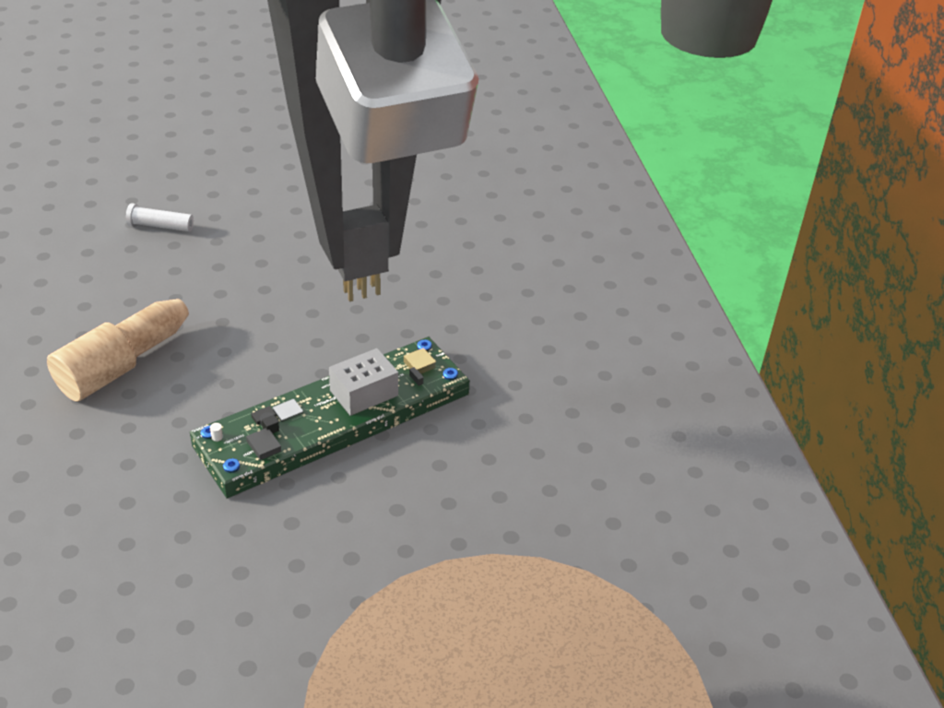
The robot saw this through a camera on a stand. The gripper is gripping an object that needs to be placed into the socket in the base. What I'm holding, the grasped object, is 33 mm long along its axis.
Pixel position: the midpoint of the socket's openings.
(363, 369)
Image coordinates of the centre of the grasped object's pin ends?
(362, 292)
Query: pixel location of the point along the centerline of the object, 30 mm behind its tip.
(360, 224)
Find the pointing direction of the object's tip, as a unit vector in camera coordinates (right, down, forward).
[-0.04, 0.74, 0.67]
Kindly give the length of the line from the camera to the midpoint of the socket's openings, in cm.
44.7 cm
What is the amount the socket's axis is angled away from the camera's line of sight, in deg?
47°
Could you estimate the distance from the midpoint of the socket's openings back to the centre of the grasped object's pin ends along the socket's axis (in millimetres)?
36.6 mm
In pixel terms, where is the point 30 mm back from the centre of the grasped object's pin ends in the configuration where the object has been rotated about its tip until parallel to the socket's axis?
(360, 224)
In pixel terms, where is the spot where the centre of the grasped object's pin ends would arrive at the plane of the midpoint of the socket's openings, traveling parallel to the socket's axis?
(363, 368)
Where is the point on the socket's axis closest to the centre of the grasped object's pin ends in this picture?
(361, 294)
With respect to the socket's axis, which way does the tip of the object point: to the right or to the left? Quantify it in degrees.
0°
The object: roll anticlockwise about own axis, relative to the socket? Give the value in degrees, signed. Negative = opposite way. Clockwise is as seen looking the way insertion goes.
-10
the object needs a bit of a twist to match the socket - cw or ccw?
ccw
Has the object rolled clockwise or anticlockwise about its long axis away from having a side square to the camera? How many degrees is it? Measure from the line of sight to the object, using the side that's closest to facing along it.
anticlockwise, 18°
